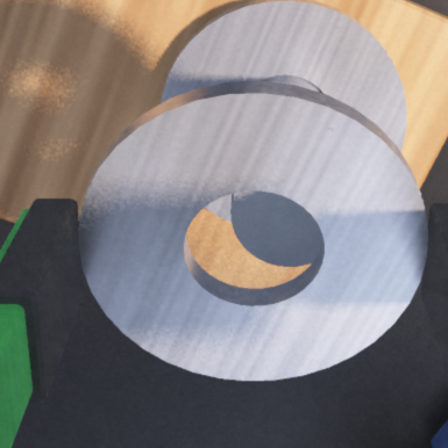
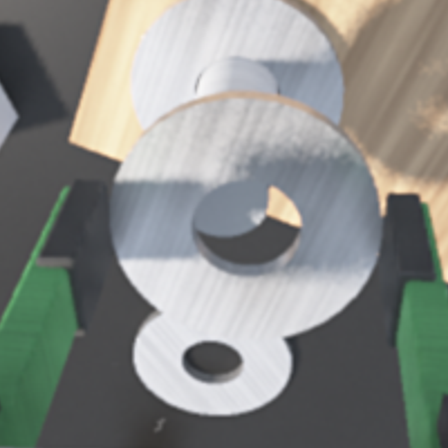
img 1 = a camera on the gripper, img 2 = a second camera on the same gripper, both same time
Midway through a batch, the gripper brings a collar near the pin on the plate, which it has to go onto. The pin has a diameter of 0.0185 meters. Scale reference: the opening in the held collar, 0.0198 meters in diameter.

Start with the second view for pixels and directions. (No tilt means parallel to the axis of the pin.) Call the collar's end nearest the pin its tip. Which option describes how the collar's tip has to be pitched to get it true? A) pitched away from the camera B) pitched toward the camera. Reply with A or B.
B
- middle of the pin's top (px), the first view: (291, 213)
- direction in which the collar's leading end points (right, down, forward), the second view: [0.01, -0.54, 0.84]
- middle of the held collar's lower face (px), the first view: (254, 233)
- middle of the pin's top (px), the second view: (221, 197)
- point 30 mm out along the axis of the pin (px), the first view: (299, 322)
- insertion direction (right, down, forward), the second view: [0.02, -0.65, 0.76]
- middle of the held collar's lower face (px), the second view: (247, 219)
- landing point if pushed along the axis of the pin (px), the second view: (249, 198)
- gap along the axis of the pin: 6.9 mm

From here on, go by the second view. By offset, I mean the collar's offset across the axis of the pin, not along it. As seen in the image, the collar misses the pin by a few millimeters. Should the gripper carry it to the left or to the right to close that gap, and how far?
To the left, 5.4 mm

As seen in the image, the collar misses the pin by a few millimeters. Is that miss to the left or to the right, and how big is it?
To the right, 5.4 mm
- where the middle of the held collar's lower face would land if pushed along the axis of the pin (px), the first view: (255, 213)
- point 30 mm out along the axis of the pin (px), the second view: (204, 301)

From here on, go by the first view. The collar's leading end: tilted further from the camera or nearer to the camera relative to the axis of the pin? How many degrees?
7° nearer

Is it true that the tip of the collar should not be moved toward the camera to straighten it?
Yes
